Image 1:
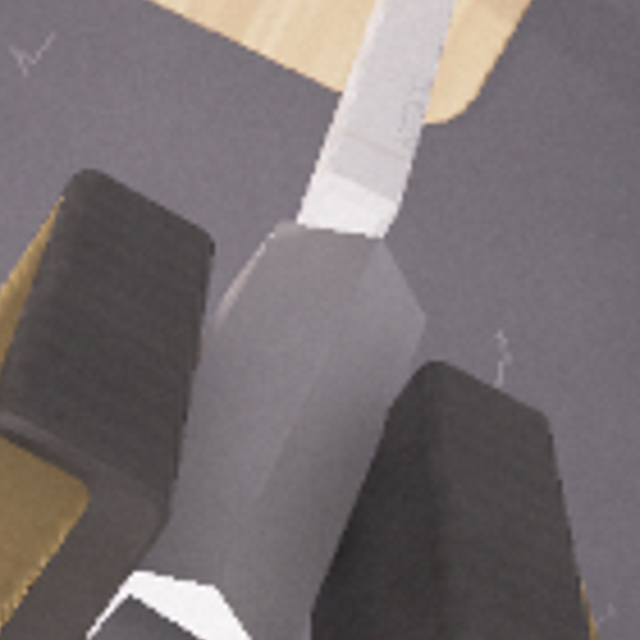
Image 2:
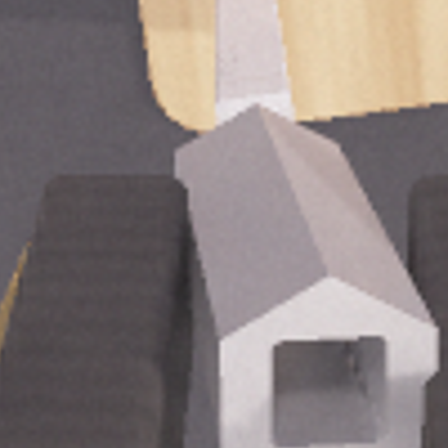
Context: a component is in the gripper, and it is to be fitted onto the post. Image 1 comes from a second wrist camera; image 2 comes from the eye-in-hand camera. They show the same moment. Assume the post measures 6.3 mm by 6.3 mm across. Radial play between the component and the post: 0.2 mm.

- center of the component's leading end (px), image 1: (328, 301)
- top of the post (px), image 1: (344, 224)
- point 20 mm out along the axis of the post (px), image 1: (291, 386)
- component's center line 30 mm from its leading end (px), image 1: (195, 571)
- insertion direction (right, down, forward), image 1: [0.20, -0.38, 0.90]
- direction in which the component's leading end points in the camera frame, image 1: [0.27, -0.32, 0.91]
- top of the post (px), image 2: (257, 136)
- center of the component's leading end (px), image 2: (256, 191)
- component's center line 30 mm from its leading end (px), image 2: (311, 342)
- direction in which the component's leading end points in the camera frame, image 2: [-0.15, -0.23, 0.96]
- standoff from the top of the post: 11.1 mm
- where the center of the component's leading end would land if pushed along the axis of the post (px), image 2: (253, 150)
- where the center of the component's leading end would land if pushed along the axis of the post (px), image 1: (355, 216)
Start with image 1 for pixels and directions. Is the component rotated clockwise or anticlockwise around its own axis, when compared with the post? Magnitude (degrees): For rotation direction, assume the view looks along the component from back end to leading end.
clockwise, 7°
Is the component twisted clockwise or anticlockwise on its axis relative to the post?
clockwise
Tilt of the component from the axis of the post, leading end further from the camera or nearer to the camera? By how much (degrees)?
further, 2°
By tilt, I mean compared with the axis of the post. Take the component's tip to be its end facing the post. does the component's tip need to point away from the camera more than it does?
no
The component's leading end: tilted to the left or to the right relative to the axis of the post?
right
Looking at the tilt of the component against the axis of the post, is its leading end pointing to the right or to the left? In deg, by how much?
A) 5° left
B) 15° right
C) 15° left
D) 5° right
D
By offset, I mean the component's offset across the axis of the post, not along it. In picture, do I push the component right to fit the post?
No
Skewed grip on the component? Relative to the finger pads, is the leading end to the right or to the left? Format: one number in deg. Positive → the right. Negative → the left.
9
